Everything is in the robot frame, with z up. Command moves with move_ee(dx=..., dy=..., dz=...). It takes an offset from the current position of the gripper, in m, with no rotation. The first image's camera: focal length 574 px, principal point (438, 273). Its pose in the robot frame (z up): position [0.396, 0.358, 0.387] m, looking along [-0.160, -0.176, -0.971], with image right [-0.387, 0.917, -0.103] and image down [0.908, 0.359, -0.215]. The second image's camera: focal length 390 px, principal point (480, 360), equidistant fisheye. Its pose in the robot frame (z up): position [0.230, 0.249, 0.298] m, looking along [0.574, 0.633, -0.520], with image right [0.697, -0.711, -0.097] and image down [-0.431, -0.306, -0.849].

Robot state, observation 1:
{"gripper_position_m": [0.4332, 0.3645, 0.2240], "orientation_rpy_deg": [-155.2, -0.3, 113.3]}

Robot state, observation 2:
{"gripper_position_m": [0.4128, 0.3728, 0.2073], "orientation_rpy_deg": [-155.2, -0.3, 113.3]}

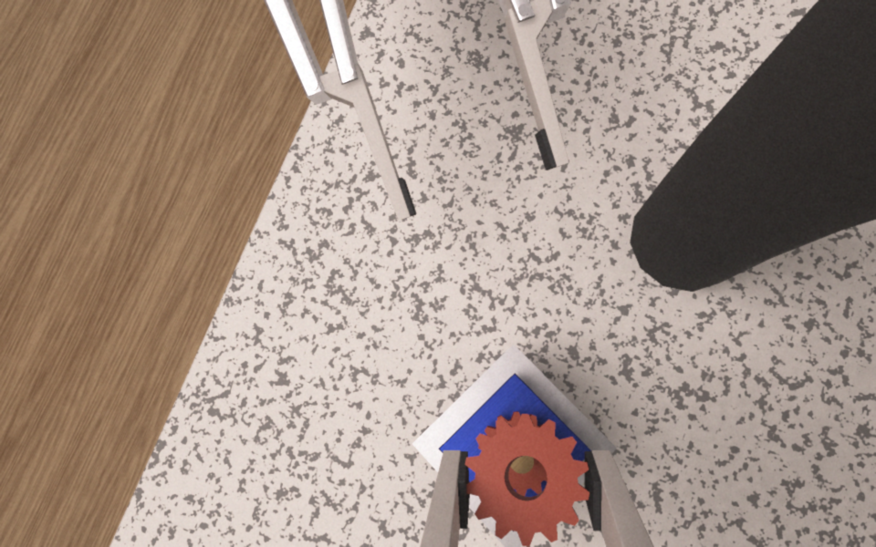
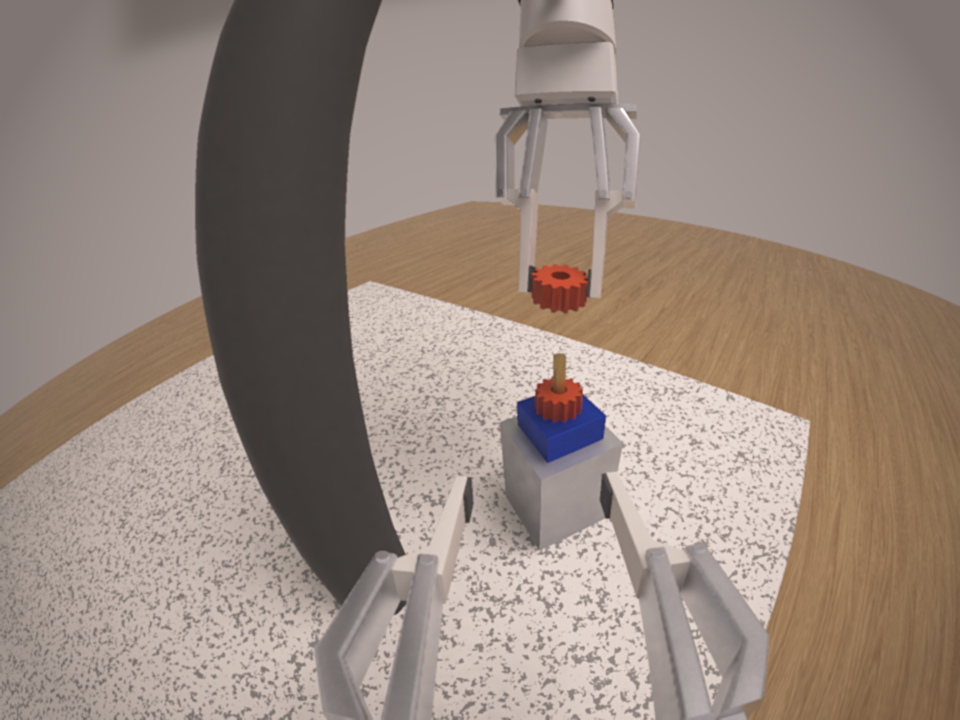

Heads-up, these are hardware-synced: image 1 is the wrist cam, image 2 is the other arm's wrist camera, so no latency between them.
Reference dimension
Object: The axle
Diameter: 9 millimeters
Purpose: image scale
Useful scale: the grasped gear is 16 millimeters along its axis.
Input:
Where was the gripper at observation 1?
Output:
[0.4332, 0.3645, 0.2240]

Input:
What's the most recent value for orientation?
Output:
[-155.2, -0.3, 113.3]

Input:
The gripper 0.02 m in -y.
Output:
move_ee(dx=0.0000, dy=-0.0200, dz=0.0000)
